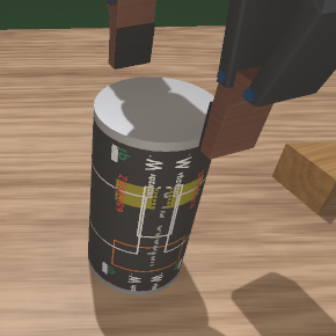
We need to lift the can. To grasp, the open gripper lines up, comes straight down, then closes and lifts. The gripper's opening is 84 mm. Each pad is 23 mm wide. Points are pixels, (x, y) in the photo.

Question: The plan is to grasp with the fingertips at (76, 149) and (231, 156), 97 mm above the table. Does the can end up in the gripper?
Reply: Yes
